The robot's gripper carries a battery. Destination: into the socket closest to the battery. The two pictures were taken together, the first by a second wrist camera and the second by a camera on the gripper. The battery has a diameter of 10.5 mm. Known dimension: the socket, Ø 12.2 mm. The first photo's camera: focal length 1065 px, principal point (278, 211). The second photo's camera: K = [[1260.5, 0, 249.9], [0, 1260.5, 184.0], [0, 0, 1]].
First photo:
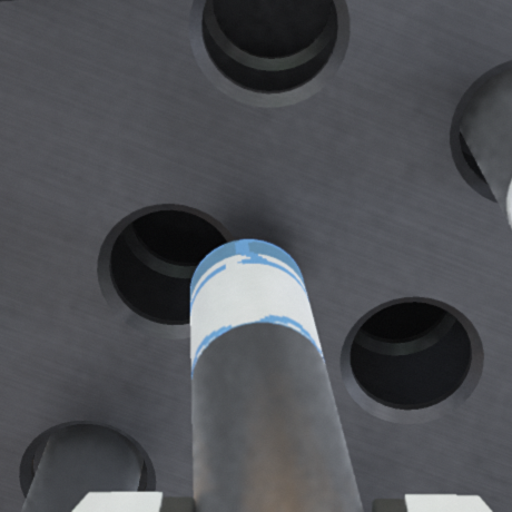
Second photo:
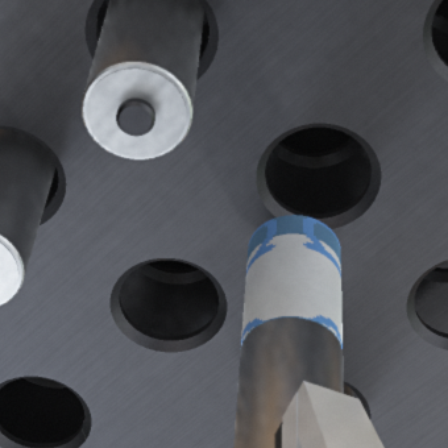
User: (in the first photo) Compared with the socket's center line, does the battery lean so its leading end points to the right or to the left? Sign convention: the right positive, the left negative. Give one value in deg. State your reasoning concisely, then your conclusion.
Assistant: Leading end at (247, 290)
30 mm back along its center line: (273, 481)
If it were straight, that would be at (230, 484)
The difference has a component of 41.6 px to the right
At about 15.18 px/mm, that's 41.6 / 15.18 = 2.7 mm
Its tail end leans asin(2.7 / 30) = 5° that way, so its leading end points to the left
Final answer: -5
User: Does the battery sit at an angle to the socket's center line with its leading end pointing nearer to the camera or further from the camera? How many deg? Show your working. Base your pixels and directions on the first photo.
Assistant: Leading end at (247, 290)
30 mm back along its center line: (273, 481)
If it were straight, that would be at (230, 484)
The difference has a component of 8.3 px nearer to the camera
At about 12.89 px/mm, that's 8.3 / 12.89 = 0.6 mm
Its tail end leans asin(0.6 / 30) = 1° that way, so its leading end points further from the camera
Final answer: Further, 1°
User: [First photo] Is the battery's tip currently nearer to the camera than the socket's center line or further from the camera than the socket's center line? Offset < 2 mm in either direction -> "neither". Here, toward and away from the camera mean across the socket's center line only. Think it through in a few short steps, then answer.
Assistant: The first photo: leading end at (247, 290), socket at (171, 273)
The second photo: leading end at (294, 249), socket at (318, 178)
Let g be the gap along the axis, d the offset away from the first photo's camera, and s the offset to the right in the first photo
s ≈ 7.3 mm
In the first photo it looks -0.1 mm out along the axis: 0.42 g + 0.9 d - 0.08 s = -0.1
In the second photo it looks 7.9 mm out along the axis: 0.52 g - 0.51 d + 0.69 s = 7.9
Solving: g = 4.1 mm, d = -1.4 mm
Final answer: neither
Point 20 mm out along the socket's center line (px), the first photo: (144, 377)
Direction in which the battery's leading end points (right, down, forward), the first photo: [-0.08, -0.35, 0.93]
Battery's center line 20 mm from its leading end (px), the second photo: (291, 375)
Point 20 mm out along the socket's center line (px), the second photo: (324, 281)
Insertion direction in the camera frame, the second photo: [0.01, -0.52, 0.86]
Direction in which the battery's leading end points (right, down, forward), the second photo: [0.04, -0.59, 0.80]
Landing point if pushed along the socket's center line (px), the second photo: (293, 229)
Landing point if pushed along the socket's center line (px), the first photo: (248, 272)
